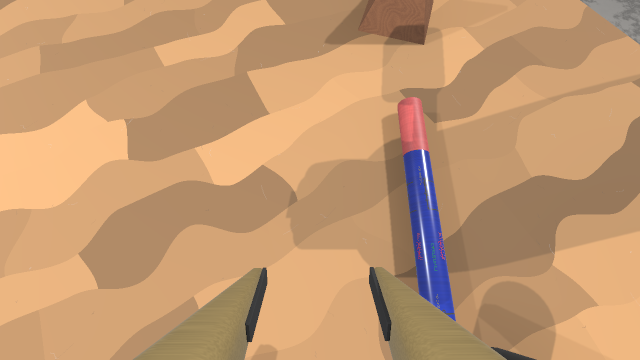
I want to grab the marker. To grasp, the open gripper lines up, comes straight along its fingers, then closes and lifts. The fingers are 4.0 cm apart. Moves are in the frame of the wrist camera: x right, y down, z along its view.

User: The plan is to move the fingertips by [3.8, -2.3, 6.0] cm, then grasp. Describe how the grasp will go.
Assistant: A finger hits the marker on the way in.
